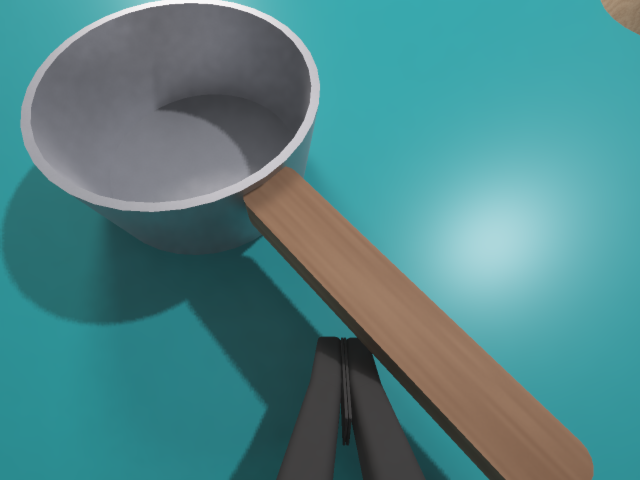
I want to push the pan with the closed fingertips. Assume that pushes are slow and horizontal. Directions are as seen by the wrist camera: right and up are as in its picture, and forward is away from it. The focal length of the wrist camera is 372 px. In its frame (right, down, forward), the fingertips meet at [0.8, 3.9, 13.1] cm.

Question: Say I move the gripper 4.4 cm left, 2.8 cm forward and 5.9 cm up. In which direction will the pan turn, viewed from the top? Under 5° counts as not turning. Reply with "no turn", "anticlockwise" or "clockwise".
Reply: no turn

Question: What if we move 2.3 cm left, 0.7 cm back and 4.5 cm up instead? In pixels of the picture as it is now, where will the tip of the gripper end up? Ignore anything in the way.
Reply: [275, 222]

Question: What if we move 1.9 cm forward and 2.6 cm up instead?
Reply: [338, 270]

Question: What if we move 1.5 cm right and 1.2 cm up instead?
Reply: [385, 314]
